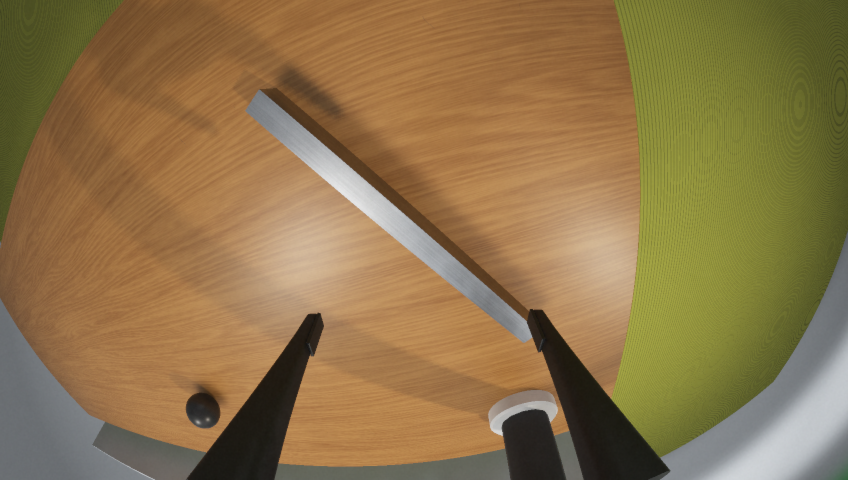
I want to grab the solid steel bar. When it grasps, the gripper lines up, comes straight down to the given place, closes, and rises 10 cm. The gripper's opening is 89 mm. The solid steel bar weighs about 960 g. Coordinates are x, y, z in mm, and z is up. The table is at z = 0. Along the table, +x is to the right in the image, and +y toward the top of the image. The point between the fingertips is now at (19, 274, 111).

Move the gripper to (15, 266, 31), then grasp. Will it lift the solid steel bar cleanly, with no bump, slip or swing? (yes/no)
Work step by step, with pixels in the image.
Open fingertips: (350, 246) and (485, 244)
Their height above the table: 31 mm
Way in: clear.
Between the pads: nothing. They close 6 mm short of it.
Answer: no

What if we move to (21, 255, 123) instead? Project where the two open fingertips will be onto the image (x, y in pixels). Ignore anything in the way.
(328, 369) and (529, 365)

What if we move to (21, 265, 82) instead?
(343, 296) and (513, 292)

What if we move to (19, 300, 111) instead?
(309, 268) and (538, 264)

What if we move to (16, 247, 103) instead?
(331, 347) and (507, 344)
